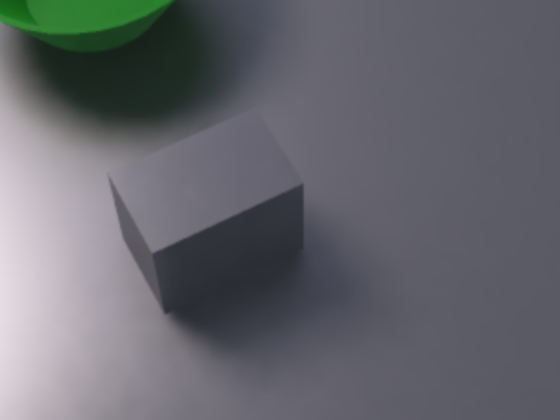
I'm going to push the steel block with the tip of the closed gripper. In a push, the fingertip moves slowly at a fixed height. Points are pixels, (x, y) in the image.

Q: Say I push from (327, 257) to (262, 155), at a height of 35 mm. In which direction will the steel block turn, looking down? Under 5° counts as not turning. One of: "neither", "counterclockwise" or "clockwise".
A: counterclockwise
